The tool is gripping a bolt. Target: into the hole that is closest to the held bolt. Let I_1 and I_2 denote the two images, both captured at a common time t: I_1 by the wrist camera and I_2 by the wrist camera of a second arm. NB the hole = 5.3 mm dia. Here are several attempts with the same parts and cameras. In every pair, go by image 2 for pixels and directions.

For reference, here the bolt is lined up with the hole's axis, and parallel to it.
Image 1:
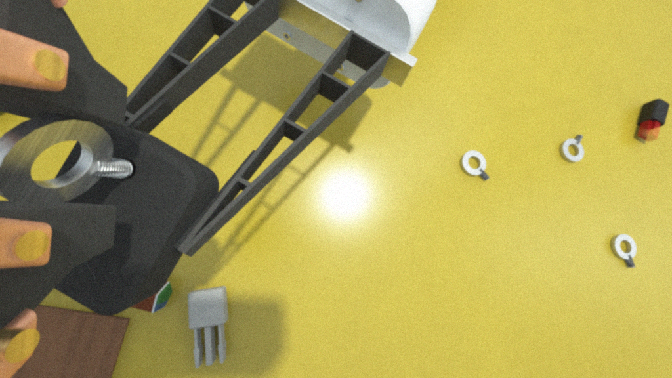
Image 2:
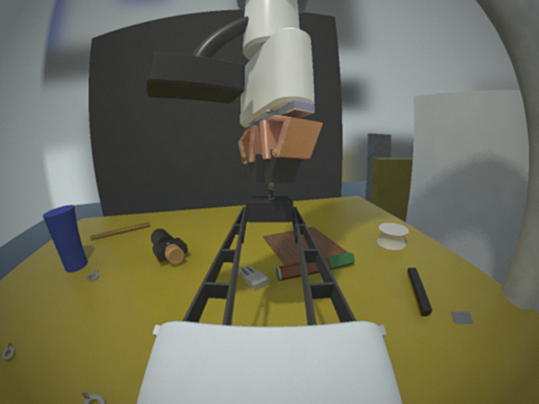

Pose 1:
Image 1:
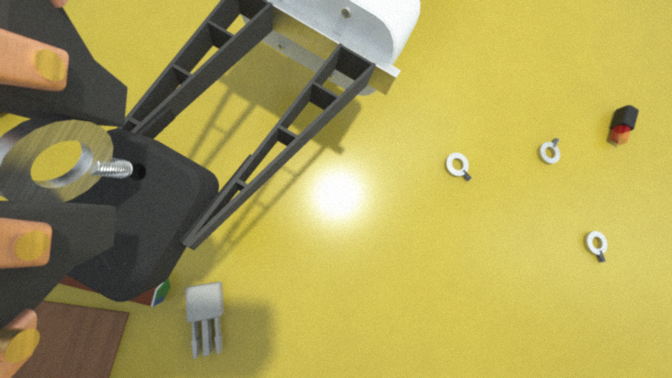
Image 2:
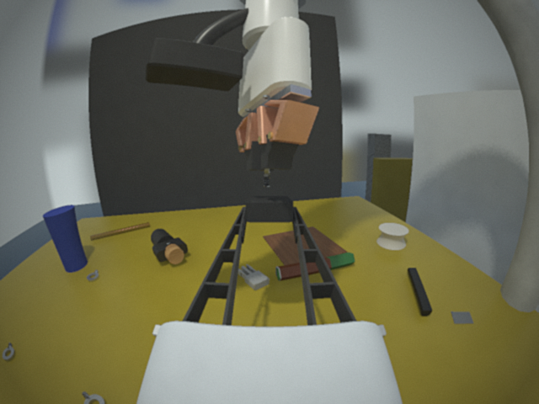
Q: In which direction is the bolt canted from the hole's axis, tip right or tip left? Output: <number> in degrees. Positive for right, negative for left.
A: -1
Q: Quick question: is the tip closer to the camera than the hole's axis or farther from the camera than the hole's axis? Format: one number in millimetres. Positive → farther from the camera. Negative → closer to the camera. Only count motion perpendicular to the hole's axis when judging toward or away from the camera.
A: -1.9
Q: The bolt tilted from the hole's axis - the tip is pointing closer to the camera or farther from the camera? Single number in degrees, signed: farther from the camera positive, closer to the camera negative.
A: -1

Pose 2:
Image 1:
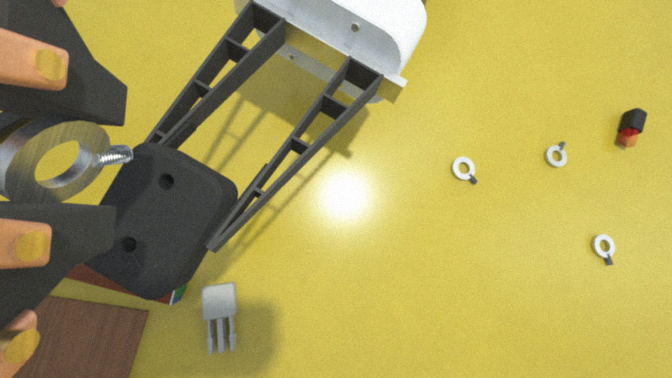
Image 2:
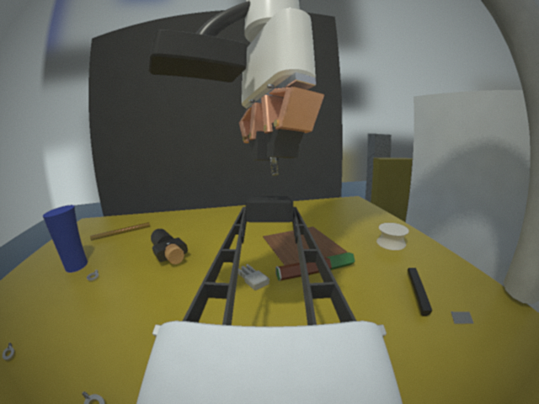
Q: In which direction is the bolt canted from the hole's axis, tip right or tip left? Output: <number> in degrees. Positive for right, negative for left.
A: 6
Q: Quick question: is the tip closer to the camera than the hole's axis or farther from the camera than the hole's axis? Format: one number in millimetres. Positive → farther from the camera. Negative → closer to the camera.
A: -6.2
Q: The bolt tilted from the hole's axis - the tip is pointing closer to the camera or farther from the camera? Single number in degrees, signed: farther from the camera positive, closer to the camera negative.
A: -13
